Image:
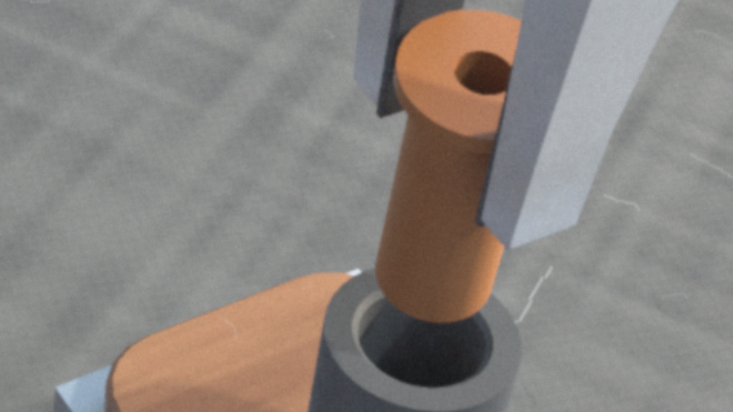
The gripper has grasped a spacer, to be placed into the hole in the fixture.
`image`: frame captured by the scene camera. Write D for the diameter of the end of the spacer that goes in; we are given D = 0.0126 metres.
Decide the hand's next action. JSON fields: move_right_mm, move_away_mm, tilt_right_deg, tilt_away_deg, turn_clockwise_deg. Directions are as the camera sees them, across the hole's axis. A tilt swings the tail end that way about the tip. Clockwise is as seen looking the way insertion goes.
{"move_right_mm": 0.2, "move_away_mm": -0.8, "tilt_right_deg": -1, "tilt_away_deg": 7, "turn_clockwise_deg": 0}
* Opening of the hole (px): (422, 334)
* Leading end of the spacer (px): (433, 274)
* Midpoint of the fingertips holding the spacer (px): (458, 159)
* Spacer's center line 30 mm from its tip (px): (480, 88)
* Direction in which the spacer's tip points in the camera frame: [-0.04, 0.70, 0.72]
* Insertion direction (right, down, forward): [-0.06, 0.78, 0.62]
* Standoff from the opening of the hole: 8.6 mm
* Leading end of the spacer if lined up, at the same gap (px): (434, 279)
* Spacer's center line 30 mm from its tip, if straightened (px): (479, 61)
